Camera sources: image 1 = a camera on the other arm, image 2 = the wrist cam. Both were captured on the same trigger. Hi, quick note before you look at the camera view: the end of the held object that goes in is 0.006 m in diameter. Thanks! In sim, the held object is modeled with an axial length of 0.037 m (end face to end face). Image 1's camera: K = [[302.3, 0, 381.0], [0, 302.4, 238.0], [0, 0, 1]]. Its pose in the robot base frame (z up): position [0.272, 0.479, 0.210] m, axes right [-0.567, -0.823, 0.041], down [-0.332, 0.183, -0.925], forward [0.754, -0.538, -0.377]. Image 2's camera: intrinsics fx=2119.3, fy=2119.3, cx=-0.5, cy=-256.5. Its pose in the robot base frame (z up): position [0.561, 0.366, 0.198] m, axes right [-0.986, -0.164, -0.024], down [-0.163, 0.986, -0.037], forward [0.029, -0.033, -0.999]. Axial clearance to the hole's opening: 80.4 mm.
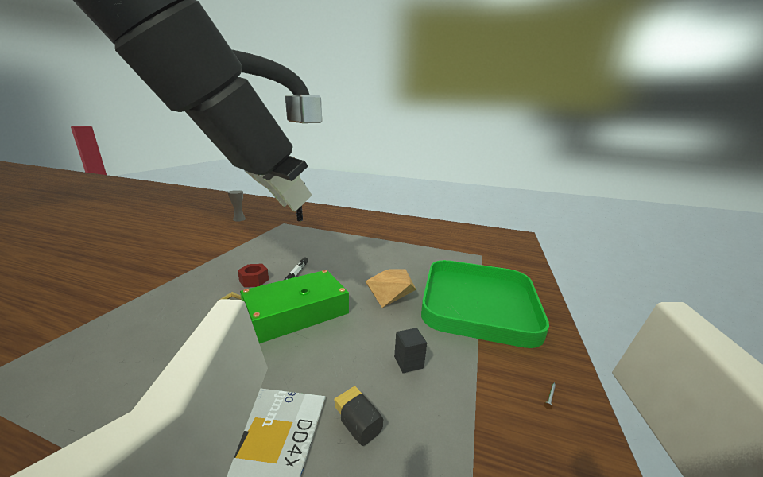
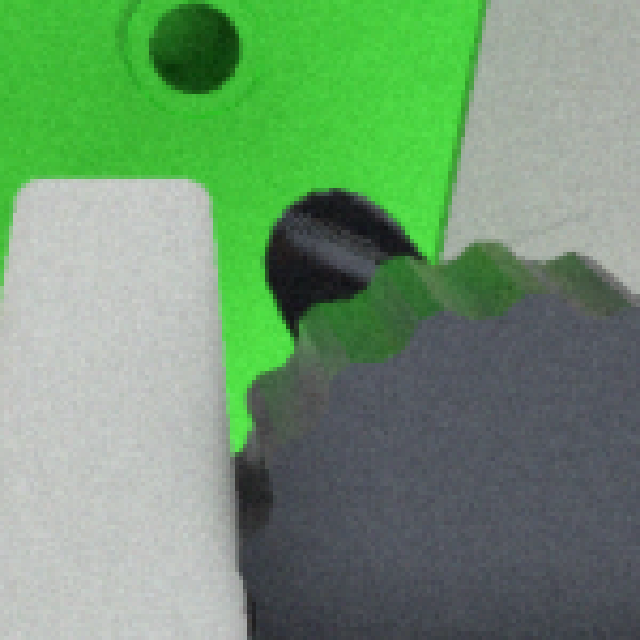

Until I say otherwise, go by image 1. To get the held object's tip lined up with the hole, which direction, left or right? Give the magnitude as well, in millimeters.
left, 0.1 mm
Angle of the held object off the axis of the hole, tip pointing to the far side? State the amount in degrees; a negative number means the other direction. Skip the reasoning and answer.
0
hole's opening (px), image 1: [304, 290]
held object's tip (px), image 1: [299, 220]
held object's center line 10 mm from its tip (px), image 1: [299, 210]
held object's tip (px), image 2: [335, 260]
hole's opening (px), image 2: [195, 48]
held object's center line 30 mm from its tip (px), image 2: [487, 506]
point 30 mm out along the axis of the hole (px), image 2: [227, 98]
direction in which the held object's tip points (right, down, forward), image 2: [0.02, 0.03, 1.00]
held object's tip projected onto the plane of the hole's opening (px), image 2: [197, 48]
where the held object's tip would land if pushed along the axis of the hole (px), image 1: [304, 290]
